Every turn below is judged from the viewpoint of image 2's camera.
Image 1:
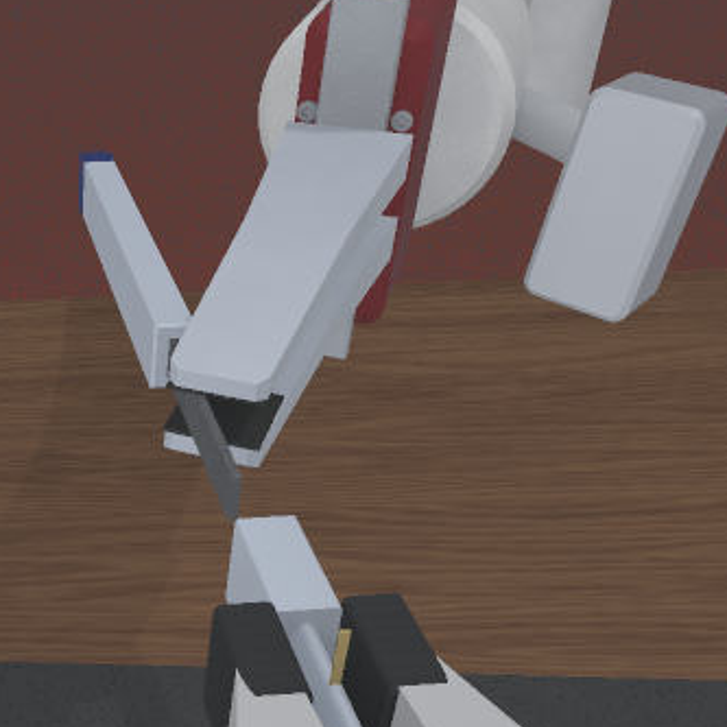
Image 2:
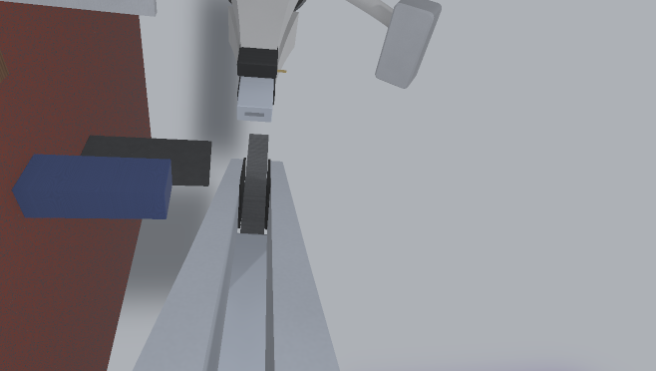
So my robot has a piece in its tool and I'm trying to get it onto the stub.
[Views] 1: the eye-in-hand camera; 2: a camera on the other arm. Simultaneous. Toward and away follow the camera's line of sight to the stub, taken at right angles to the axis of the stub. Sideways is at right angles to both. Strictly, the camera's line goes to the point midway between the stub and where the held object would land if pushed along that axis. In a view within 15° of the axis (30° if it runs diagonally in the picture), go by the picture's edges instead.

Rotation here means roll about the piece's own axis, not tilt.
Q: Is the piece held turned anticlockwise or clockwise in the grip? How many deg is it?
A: 0°

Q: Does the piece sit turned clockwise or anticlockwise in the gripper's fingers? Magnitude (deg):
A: 0°

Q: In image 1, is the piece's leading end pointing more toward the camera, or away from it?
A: away
